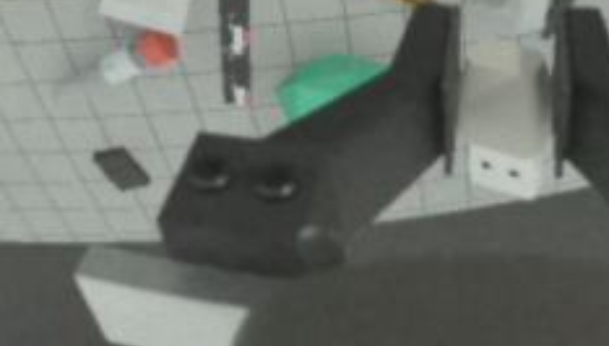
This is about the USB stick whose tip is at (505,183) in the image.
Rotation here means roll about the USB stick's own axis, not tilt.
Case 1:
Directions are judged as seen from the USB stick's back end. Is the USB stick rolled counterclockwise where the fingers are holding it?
no

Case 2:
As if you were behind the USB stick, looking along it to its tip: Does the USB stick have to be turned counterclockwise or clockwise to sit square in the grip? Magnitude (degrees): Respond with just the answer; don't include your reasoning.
22° counterclockwise

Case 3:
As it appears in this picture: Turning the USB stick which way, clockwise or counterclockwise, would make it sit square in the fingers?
counterclockwise

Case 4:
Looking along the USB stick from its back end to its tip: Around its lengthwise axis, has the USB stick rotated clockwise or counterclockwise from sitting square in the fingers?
clockwise
